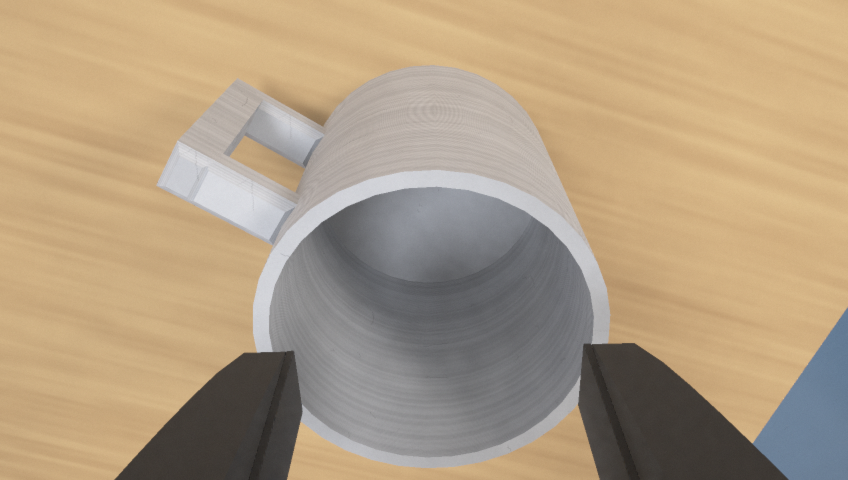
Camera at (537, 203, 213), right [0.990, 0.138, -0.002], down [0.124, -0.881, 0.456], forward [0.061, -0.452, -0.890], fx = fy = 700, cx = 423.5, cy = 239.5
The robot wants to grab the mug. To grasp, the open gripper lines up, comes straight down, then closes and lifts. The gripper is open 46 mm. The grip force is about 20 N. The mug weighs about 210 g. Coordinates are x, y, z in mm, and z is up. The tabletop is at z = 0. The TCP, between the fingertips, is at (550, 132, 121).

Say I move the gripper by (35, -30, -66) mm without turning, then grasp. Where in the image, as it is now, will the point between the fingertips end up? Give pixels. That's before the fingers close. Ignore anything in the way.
(547, 325)

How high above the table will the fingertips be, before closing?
55 mm

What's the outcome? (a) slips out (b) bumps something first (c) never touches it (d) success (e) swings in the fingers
d

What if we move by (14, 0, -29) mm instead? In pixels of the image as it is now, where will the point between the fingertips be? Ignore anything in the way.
(504, 294)

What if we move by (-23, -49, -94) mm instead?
(338, 302)

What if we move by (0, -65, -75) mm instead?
(402, 392)
